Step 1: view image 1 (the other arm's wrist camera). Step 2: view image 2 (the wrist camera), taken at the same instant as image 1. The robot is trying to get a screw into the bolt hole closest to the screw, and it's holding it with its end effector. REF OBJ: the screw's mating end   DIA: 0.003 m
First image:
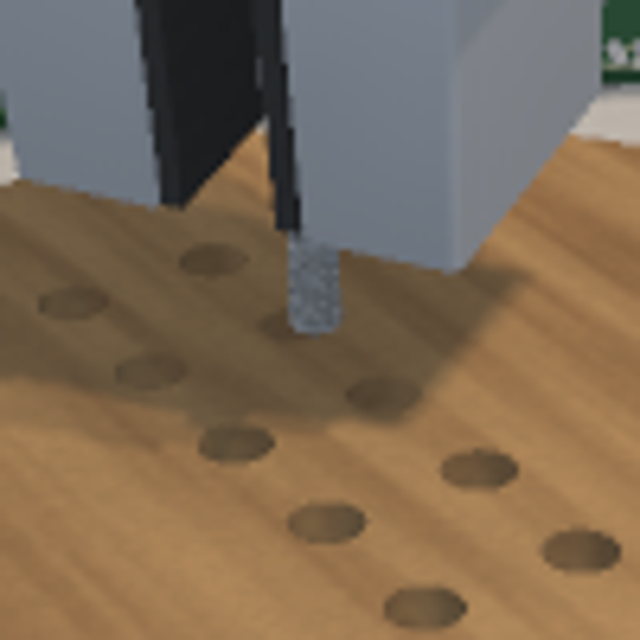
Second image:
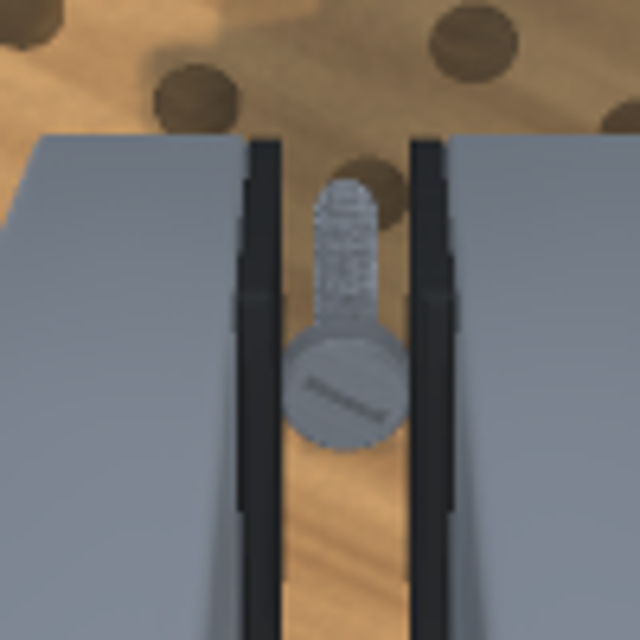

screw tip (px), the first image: (315, 322)
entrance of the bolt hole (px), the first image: (295, 325)
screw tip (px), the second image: (345, 206)
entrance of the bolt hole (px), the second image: (367, 195)
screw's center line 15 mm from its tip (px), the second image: (345, 373)
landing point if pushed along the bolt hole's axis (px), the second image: (345, 204)
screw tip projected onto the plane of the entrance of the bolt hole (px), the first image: (315, 325)
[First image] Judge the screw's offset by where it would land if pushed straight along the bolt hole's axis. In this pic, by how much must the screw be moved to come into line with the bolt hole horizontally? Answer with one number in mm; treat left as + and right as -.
+1.1 mm
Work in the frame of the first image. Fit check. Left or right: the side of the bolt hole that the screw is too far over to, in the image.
Right
